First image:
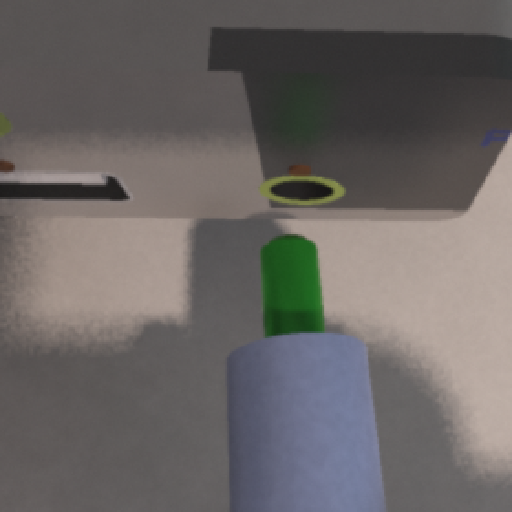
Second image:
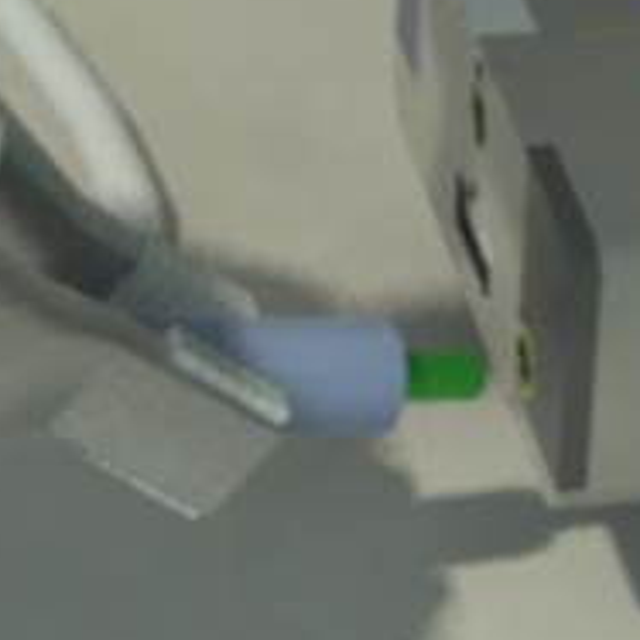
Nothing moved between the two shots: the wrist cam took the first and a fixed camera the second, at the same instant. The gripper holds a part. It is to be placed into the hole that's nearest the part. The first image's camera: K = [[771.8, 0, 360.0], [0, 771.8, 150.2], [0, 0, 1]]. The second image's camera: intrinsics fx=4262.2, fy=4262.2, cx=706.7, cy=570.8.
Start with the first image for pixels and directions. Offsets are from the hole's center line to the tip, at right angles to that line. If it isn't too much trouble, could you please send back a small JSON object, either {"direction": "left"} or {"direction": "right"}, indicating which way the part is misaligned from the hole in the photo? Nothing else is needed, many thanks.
{"direction": "left"}
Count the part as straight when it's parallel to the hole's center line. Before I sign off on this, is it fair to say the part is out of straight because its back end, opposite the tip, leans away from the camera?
No
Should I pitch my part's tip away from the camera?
No.
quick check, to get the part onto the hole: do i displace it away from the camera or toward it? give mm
toward the camera, 2.3 mm
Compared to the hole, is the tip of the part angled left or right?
Left.
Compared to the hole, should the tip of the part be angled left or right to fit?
Right.
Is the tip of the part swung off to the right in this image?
No.
